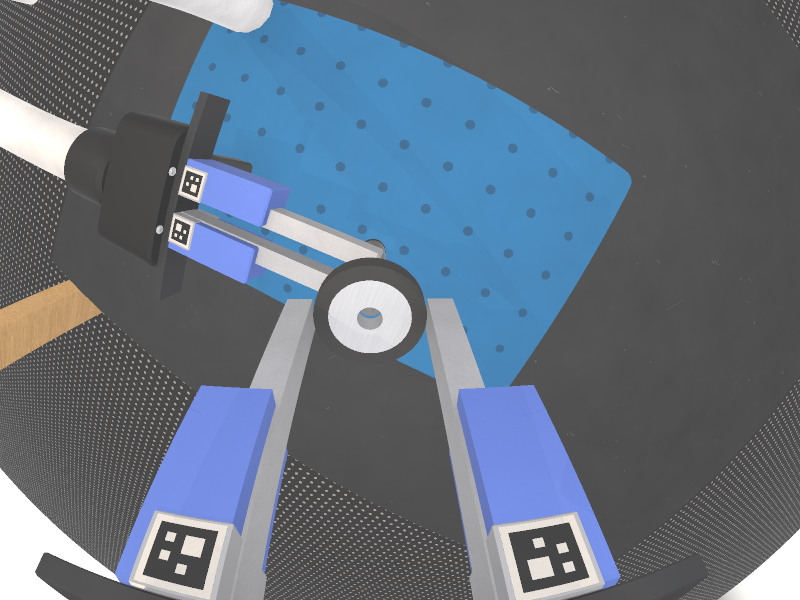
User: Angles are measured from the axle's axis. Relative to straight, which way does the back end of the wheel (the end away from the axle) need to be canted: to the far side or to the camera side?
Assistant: Camera side
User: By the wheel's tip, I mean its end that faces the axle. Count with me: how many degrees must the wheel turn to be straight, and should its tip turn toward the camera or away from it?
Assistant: 6 degrees, away from the camera.
